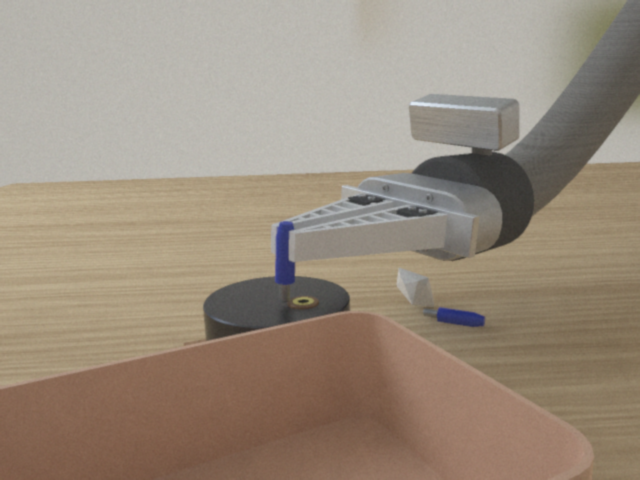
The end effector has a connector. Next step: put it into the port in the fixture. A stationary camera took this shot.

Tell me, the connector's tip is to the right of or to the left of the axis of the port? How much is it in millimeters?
left, 10 mm
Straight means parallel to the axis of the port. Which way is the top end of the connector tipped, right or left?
It's tipped right.
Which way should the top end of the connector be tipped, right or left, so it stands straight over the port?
It should be tipped left.
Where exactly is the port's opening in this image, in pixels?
[303, 301]
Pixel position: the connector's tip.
[284, 301]
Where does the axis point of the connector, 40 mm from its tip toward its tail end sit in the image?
[286, 226]
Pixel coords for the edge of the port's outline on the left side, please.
[297, 301]
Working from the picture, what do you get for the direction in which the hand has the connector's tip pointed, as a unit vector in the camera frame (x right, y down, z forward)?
[-0.04, 0.96, 0.28]
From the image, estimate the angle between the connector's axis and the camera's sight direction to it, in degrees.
67°
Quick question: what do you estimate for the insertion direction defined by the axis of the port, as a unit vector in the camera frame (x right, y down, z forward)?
[0.03, 0.97, 0.24]
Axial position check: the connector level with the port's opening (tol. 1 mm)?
yes
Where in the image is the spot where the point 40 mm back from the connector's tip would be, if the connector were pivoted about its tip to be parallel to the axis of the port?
[280, 226]
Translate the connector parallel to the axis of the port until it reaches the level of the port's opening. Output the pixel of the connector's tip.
[284, 302]
